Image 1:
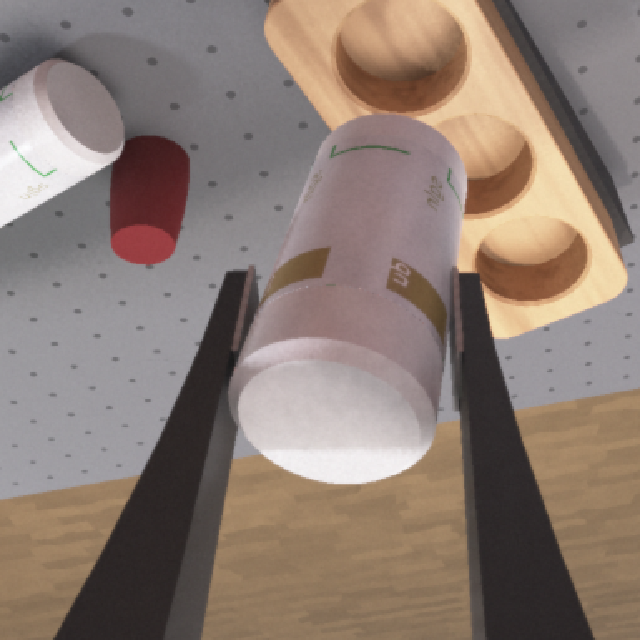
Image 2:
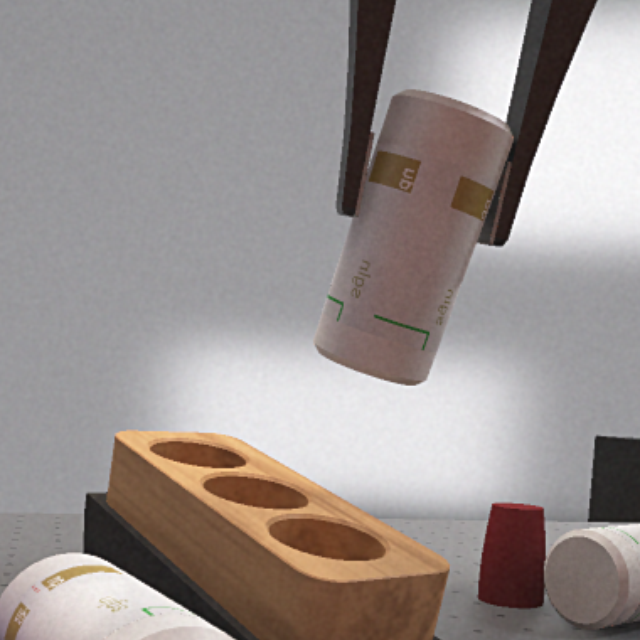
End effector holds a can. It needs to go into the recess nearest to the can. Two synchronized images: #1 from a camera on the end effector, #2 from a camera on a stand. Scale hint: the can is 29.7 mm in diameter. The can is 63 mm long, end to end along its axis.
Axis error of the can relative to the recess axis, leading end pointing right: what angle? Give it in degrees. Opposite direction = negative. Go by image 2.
-7
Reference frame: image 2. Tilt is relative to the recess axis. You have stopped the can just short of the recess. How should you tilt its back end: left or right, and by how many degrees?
Left, 7°
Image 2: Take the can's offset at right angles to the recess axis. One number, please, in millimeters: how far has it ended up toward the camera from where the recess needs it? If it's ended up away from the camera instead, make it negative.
-1.9 mm
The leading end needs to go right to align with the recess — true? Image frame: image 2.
No
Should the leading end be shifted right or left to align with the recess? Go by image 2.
Left
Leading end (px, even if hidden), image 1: [391, 174]
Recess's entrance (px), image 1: [401, 58]
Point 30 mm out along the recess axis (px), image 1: [400, 127]
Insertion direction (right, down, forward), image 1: [0.01, -0.61, 0.79]
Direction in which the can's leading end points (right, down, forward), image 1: [0.14, -0.59, 0.79]
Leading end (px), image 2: [367, 367]
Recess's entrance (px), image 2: [328, 535]
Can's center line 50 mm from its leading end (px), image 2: [436, 164]
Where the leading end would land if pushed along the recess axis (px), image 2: [333, 534]
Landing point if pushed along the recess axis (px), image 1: [394, 64]
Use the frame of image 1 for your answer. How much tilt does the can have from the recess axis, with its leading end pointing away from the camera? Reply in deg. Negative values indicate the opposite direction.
+1
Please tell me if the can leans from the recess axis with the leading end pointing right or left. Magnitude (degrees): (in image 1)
Right, 7 degrees
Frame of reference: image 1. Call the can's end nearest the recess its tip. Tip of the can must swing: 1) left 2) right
1
